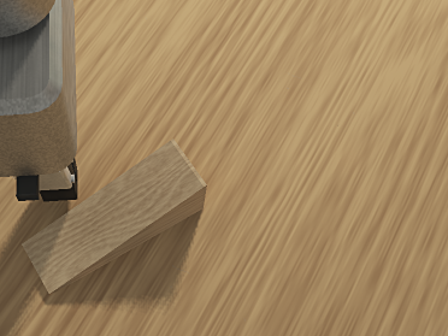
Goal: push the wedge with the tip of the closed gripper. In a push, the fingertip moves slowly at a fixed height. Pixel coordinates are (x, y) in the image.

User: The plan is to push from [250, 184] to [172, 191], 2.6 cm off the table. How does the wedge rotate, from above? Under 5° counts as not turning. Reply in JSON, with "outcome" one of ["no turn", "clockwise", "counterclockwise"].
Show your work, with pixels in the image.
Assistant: In the image, it goes mostly left.
The center of mass is at [134, 208]. Projected to the push's height, it's at [133, 197].
The push's line passes through the center of mass.
Pushing left, through the center of mass, slides it with almost no turn.
Answer: {"outcome": "no turn"}
